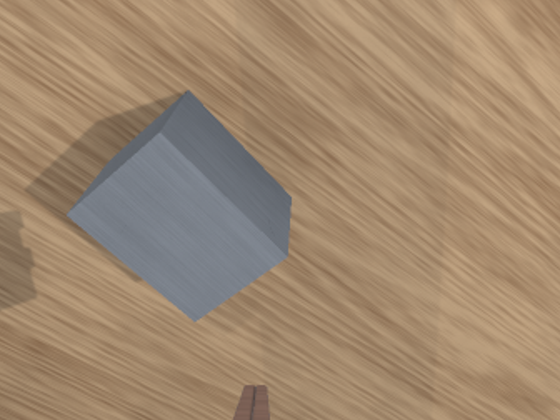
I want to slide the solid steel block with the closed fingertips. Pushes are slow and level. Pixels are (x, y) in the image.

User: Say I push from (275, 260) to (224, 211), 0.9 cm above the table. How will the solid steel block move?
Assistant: It slides along with almost no turn.
